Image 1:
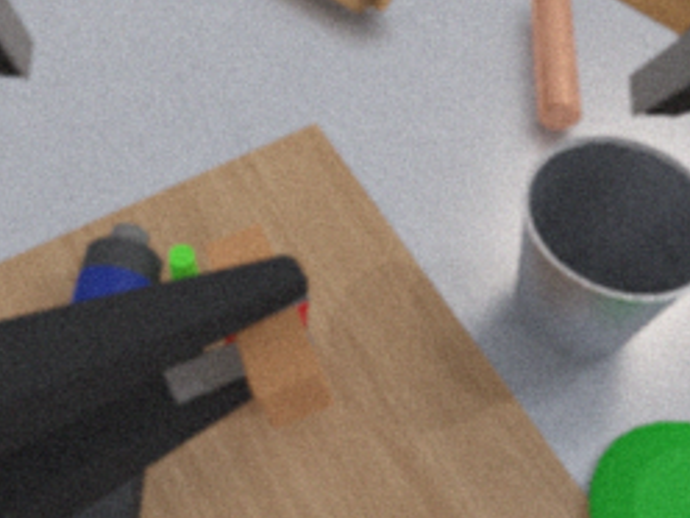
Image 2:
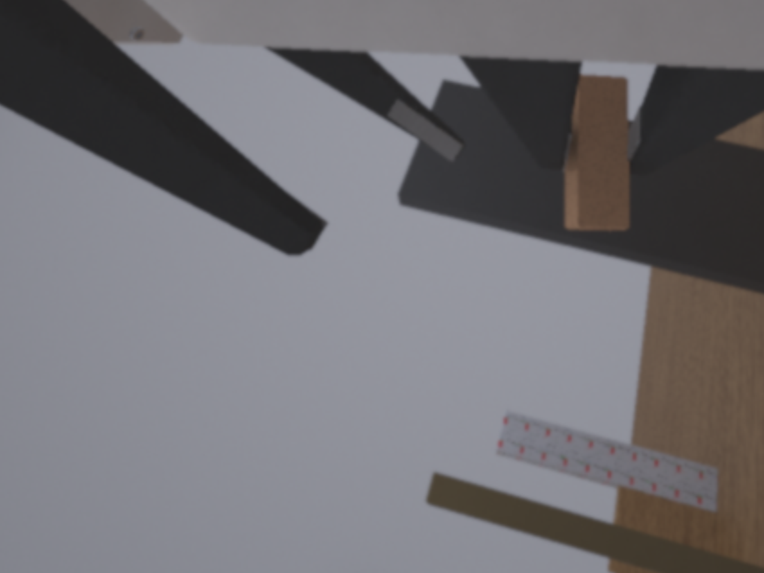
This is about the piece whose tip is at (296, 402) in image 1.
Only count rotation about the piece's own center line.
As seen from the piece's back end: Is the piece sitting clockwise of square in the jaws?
Yes

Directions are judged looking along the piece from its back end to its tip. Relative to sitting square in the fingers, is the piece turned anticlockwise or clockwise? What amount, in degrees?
Clockwise, 12 deg
